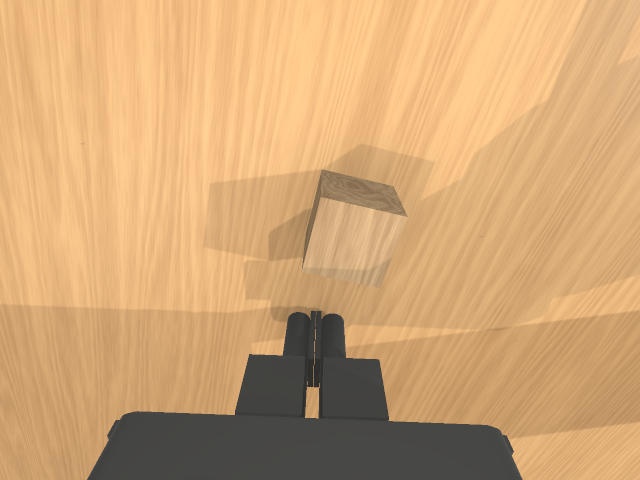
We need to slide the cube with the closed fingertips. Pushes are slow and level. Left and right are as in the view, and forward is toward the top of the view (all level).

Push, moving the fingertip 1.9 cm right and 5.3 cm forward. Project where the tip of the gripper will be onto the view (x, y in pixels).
[364, 220]

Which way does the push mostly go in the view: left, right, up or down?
up

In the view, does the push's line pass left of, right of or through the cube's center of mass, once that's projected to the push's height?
Right of it

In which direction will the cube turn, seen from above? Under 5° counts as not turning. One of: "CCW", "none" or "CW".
CCW
